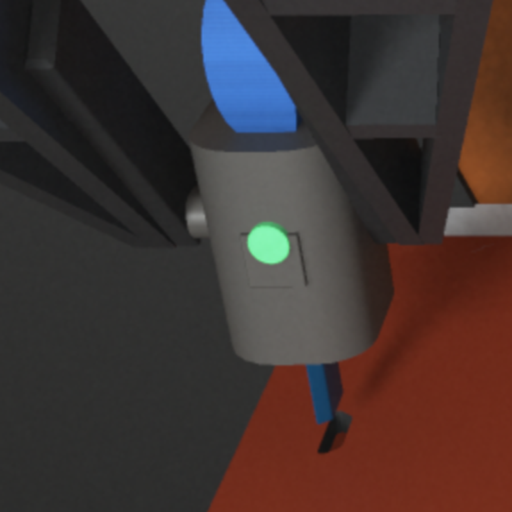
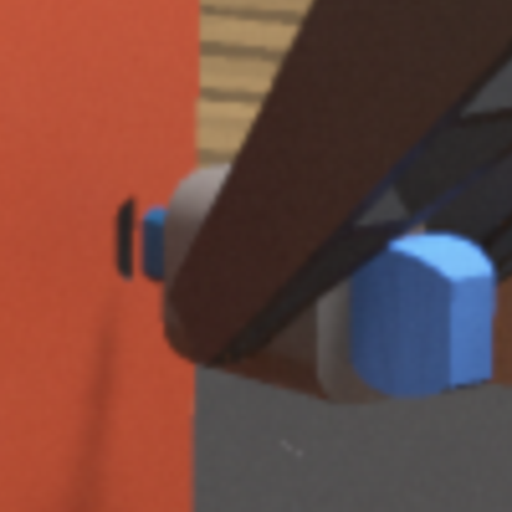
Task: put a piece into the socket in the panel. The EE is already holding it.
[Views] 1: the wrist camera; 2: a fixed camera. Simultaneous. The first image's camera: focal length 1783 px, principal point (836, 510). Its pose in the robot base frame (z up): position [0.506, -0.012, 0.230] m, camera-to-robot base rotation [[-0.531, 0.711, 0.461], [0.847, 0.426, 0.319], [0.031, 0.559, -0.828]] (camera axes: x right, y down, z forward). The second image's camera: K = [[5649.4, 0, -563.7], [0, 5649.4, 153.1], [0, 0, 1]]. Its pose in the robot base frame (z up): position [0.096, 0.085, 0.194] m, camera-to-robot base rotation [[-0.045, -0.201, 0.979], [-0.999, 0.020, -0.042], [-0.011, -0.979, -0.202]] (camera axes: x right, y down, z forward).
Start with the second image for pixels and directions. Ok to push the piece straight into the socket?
Yes. It's lined up and straight, so slide it straight in.
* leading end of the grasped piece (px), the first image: (331, 406)
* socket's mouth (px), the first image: (336, 431)
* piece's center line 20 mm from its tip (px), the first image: (297, 215)
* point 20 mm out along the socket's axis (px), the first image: (302, 245)
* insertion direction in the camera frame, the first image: [0.00, 0.83, 0.56]
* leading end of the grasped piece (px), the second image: (146, 244)
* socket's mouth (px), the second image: (125, 239)
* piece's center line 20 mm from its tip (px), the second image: (294, 283)
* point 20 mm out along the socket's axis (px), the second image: (272, 277)
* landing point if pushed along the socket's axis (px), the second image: (125, 239)
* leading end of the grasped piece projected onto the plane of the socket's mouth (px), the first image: (336, 431)
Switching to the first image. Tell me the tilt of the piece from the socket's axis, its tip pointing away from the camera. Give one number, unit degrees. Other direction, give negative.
0.0
